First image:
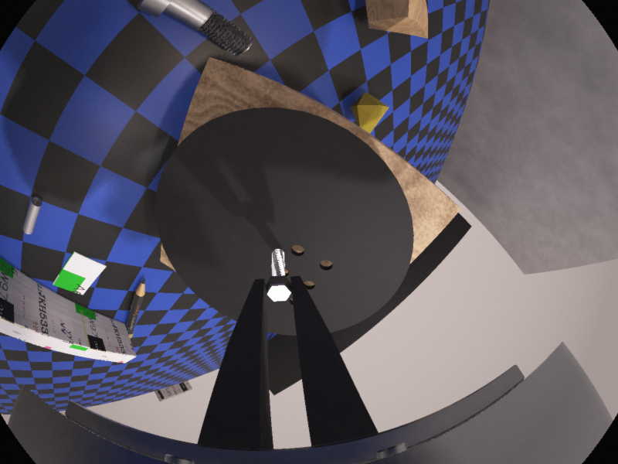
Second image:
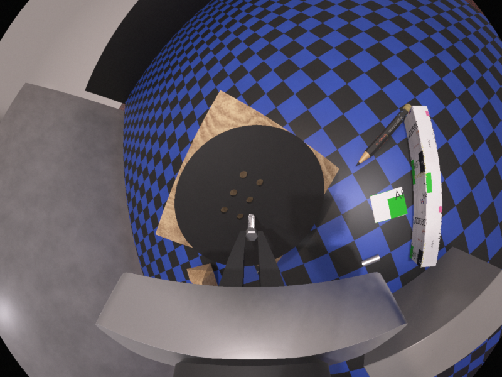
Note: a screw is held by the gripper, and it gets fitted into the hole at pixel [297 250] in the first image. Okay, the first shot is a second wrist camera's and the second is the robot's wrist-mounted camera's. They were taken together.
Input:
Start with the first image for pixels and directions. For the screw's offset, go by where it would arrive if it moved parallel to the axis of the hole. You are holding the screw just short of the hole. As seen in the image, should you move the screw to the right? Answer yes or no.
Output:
Yes
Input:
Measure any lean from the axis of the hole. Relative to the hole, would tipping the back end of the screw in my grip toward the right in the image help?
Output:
No
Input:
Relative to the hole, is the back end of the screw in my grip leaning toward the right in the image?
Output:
Yes
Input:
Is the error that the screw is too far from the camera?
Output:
Yes
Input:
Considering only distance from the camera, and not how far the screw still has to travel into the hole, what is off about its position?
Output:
It is too far from the camera
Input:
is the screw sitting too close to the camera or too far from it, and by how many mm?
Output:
too far from the camera, 3.3 mm
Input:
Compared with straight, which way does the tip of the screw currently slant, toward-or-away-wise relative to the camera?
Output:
Away from the camera
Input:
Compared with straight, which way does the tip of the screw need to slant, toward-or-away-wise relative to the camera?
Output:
Toward the camera
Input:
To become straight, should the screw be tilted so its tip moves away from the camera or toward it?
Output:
It should be tilted so its tip moves toward the camera.
